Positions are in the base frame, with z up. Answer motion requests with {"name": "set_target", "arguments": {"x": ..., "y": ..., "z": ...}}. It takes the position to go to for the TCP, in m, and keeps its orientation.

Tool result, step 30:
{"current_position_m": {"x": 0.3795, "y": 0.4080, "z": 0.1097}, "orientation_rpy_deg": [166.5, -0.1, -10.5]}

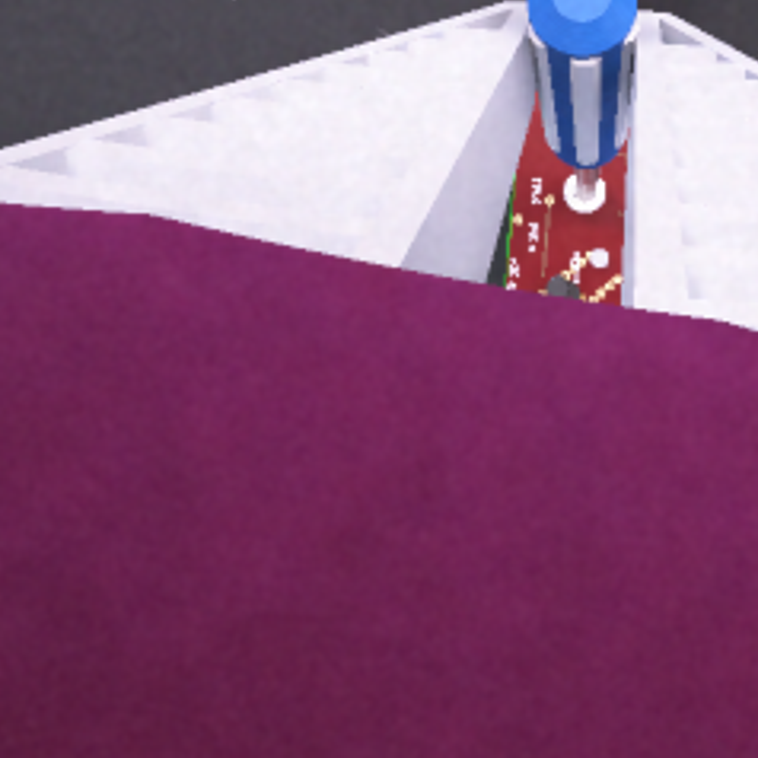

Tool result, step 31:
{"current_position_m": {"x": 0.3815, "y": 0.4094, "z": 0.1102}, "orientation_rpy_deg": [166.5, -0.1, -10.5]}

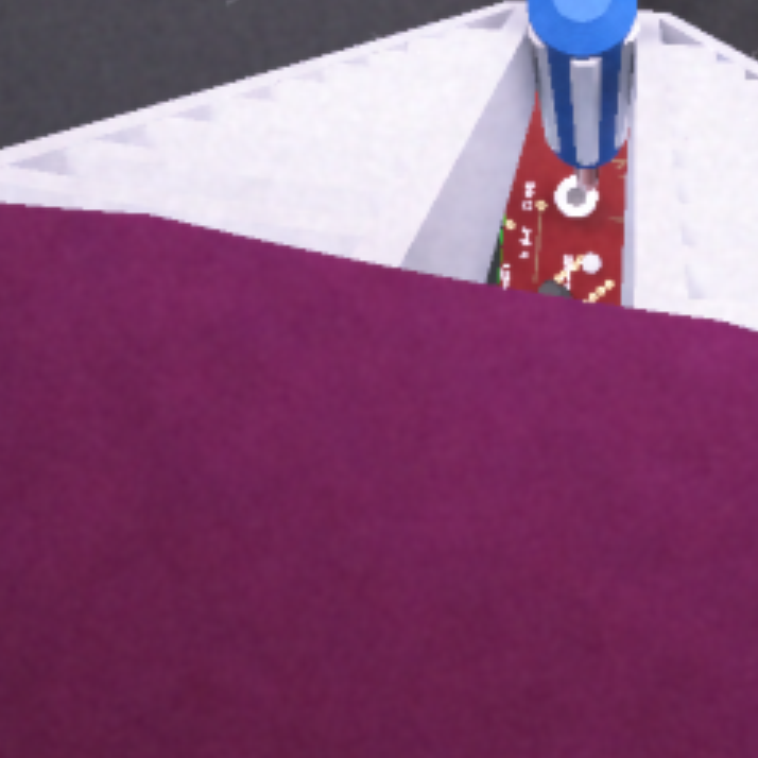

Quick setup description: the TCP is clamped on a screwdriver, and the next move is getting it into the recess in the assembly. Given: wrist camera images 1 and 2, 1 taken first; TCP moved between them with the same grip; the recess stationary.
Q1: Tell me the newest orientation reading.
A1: [166.5, -0.1, -10.5]
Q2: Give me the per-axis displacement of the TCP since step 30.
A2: {"x": 0.0020, "y": 0.0014, "z": 0.0005}
